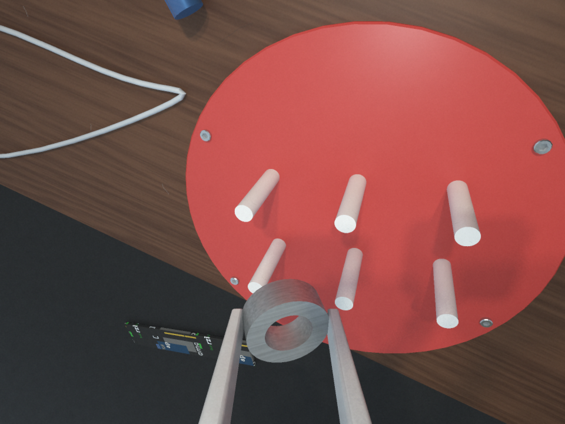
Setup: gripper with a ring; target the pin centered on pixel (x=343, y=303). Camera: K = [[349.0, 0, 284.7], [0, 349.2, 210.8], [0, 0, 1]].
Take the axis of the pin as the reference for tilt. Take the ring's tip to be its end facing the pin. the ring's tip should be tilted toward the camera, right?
yes
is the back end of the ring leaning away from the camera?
no
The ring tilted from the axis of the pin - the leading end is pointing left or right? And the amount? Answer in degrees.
left, 30°
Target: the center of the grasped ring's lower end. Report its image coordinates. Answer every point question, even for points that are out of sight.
(281, 309)
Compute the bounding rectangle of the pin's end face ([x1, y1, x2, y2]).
[334, 296, 353, 310]
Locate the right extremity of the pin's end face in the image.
(352, 306)
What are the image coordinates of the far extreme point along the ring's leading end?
(276, 337)
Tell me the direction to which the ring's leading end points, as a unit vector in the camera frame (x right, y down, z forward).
[-0.24, -0.49, 0.84]
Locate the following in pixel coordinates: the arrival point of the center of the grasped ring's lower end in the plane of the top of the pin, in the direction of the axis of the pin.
(291, 284)
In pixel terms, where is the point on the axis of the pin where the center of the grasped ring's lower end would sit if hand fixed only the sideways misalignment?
(337, 331)
